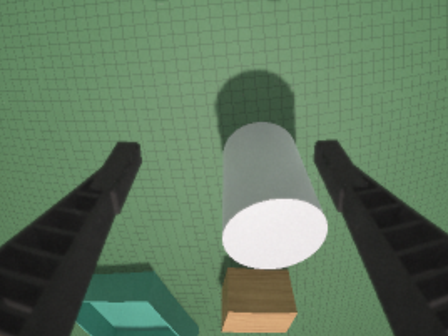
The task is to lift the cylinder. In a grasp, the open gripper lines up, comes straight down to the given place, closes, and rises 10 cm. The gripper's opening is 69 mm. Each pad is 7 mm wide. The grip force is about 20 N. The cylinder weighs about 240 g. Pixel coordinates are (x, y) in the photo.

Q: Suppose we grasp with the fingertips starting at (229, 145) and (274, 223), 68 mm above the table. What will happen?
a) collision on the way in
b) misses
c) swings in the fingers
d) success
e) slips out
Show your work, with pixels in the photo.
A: Way in: a finger hits the cylinder at (292, 260).
Answer: a
